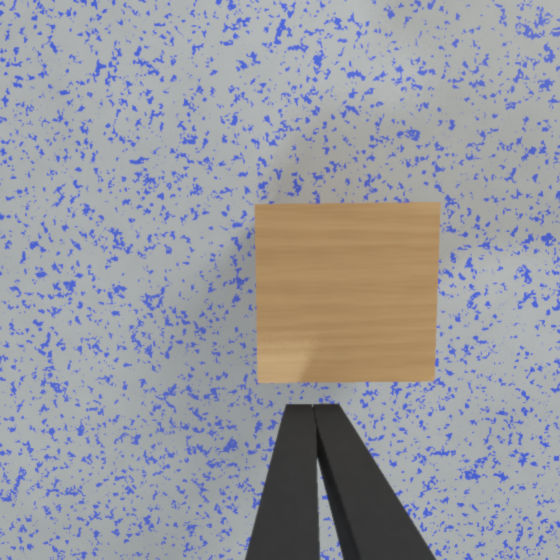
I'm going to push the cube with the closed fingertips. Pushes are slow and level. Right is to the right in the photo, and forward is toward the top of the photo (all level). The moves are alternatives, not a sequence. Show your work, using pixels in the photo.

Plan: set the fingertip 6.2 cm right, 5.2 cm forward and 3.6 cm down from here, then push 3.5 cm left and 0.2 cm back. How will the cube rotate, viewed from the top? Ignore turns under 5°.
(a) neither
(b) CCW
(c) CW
Center of mass: (335, 283)
Path: (449, 268) to (368, 272)
Looking along the push, its line passes 0.1 cm right of the center of mass.
That leaves almost no lever to turn it.
Answer: a

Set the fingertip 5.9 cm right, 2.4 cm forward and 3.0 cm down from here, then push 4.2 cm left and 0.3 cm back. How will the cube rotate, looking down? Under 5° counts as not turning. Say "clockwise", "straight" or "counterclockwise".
Center of mass: (335, 283)
Path: (445, 333) to (348, 338)
Looking along the push, its line passes 2.7 cm left of the center of mass.
Pushing on the left turns it clockwise.
Answer: clockwise

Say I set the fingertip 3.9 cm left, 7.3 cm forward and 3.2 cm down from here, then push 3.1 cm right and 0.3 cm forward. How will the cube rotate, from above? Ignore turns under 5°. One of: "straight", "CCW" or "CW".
Center of mass: (335, 283)
Path: (216, 220) to (289, 213)
Looking along the push, its line passes 2.9 cm left of the center of mass.
Pushing on the left turns it clockwise.
Answer: CW

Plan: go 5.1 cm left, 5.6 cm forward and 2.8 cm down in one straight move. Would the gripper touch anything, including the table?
Path of the gripper's tip: (312, 418) to (186, 259)
Height above the table: 4.1 cm to 1.3 cm
After 2.1 cm, a finger hits the cube at (313, 381).
Answer: Yes
